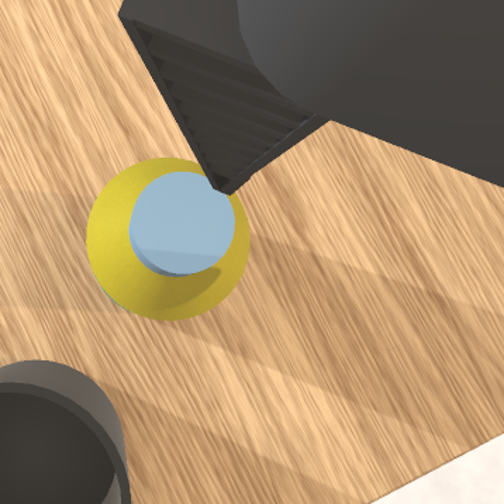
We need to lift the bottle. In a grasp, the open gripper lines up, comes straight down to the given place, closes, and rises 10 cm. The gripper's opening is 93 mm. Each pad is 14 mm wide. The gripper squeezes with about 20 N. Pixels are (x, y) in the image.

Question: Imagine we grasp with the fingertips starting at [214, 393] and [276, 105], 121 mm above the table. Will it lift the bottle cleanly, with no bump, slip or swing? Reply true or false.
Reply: false
